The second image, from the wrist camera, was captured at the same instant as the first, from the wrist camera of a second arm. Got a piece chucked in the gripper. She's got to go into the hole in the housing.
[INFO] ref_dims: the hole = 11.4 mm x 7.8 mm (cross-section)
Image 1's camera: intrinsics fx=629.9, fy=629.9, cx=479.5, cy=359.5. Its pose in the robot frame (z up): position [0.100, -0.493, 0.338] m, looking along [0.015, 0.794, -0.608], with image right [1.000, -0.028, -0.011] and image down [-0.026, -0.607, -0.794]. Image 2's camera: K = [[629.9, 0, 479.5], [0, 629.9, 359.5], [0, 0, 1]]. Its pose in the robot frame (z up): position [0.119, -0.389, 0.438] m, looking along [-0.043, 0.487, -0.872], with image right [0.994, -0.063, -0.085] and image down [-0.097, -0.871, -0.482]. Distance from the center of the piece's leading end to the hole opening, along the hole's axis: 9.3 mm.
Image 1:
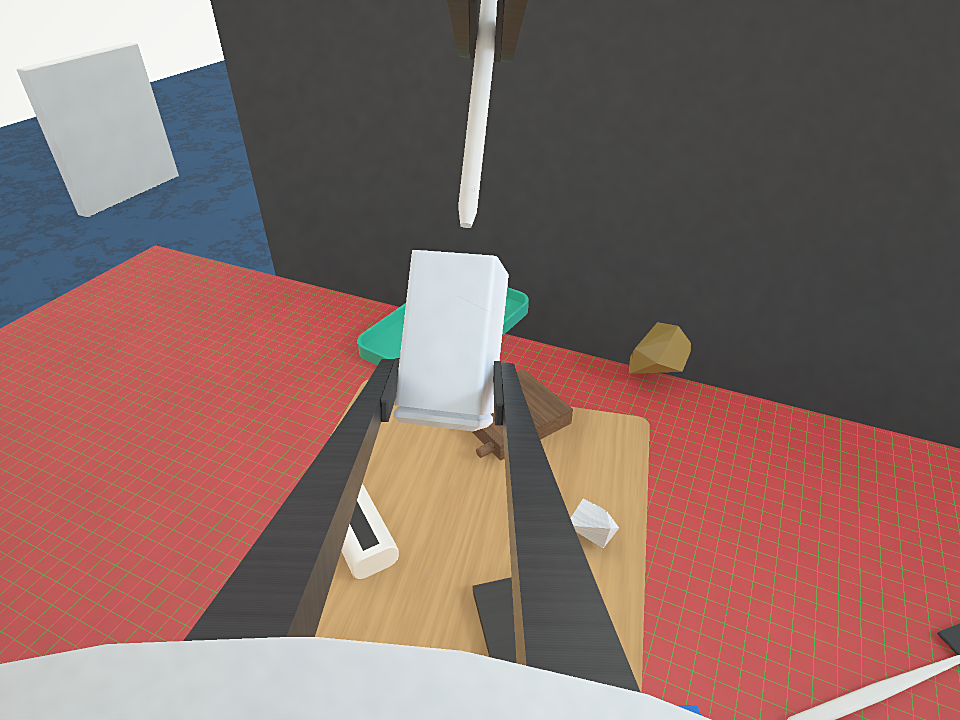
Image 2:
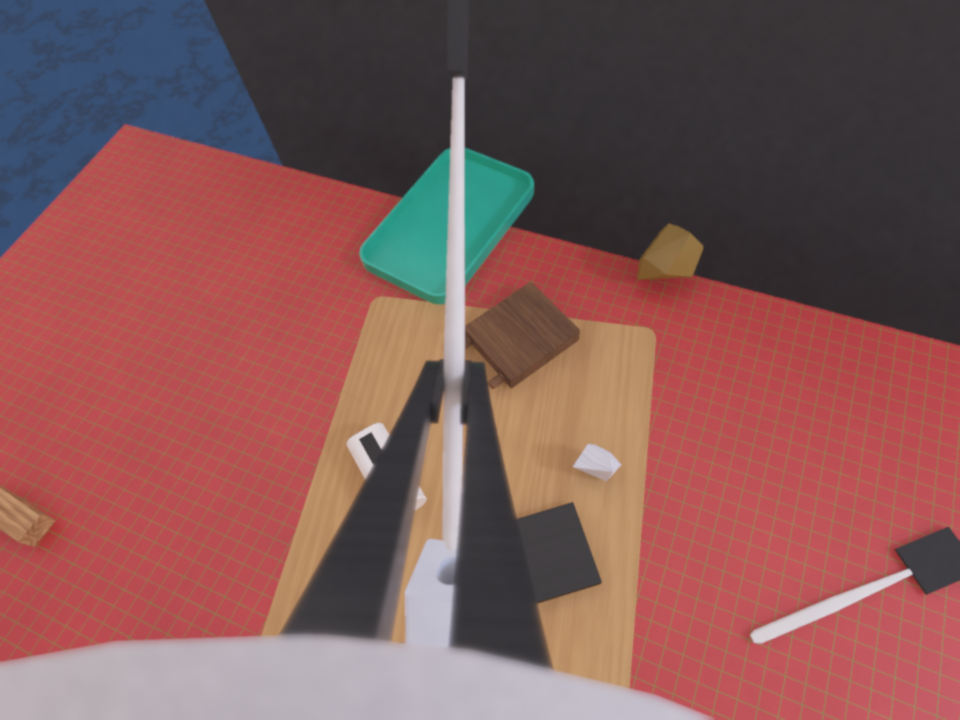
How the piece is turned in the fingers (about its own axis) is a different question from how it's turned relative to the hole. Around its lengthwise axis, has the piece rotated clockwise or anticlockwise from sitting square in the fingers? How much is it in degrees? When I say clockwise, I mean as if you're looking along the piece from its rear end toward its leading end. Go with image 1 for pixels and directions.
0°
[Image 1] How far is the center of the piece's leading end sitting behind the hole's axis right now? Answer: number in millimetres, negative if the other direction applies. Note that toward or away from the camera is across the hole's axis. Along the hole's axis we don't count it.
-0.9
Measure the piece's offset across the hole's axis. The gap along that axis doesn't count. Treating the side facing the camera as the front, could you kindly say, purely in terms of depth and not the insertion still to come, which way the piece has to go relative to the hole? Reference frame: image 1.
Toward the back
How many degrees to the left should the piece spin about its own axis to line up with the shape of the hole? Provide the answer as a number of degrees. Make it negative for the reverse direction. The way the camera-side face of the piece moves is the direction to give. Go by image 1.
10
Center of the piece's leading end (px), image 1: [465, 225]
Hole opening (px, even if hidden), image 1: [463, 263]
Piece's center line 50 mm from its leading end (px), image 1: [487, 27]
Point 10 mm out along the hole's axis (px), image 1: [467, 223]
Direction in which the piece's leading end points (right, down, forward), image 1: [-0.11, 0.99, -0.04]
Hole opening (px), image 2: [452, 570]
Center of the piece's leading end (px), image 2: [451, 544]
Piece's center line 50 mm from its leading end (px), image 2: [454, 368]
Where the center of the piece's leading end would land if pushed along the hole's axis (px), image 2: [451, 572]
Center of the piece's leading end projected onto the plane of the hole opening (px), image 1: [461, 262]
